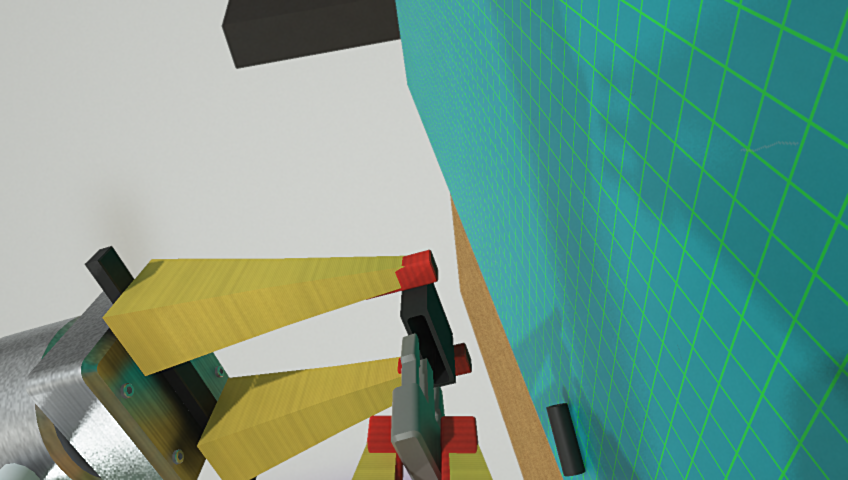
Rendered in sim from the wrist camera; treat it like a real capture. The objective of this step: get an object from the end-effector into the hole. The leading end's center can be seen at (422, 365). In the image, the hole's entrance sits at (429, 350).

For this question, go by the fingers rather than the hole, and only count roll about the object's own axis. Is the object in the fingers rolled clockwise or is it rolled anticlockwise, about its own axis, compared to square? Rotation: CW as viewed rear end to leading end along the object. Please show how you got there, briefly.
Across its leading end, its midline runs from (416, 367) to (429, 363)
Square in the fingers, that would run from (415, 365) to (430, 365)
So it's rolled about 20° anticlockwise
=> Anticlockwise
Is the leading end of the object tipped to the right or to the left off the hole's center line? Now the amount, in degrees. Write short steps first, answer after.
Leading end at (422, 365)
30 mm back along its center line: (425, 442)
If it were straight, that would be at (422, 442)
The difference has a component of 2.6 px to the right
At about 3.8 px/mm, that's 2.6 / 3.8 = 0.7 mm
Its rear end leans asin(0.7 / 30) = 1° that way, so its leading end points to the left
=> Left, 1 degree
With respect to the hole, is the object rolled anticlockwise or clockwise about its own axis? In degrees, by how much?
Anticlockwise, 2 degrees
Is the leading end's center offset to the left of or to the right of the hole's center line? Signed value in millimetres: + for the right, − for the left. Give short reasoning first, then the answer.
Leading end at (422, 365), hole at (429, 350)
Gap along the axis ≈ 11.1 mm
Pushed straight in, it lands at (423, 342)
Its miss has a component of 6.0 px to the left
Scale that way ≈ 3.06 px/mm
Offset = 6.0 / 3.06 = 2.0 mm
=> -2.0
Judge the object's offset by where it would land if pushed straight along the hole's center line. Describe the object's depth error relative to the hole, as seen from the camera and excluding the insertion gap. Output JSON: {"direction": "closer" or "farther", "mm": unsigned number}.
{"direction": "closer", "mm": 3.5}
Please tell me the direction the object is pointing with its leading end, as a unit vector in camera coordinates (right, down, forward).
[-0.02, -0.48, 0.88]
